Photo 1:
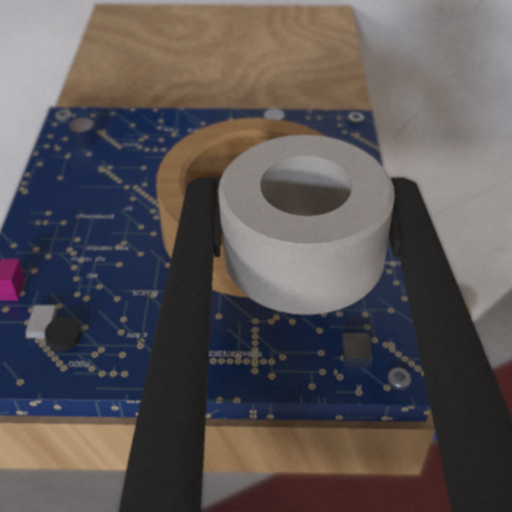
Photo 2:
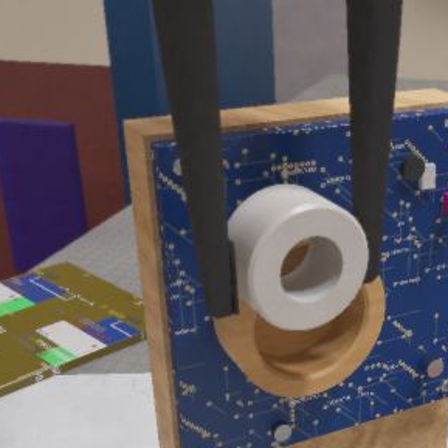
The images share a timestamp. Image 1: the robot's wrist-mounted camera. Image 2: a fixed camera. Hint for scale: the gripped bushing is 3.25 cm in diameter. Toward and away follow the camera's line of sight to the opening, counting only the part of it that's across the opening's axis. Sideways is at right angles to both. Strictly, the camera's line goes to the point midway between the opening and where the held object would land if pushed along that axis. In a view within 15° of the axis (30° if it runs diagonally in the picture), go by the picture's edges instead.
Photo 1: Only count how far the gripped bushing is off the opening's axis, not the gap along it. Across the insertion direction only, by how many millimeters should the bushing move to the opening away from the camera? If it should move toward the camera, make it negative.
+24.0 mm
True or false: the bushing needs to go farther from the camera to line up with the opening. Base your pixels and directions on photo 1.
True
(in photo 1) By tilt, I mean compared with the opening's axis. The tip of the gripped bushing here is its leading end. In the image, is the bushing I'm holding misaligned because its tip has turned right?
Yes
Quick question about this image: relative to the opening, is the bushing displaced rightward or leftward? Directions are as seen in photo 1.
It's displaced rightward.
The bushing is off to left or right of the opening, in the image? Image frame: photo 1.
Right
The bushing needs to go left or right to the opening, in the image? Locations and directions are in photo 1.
Left
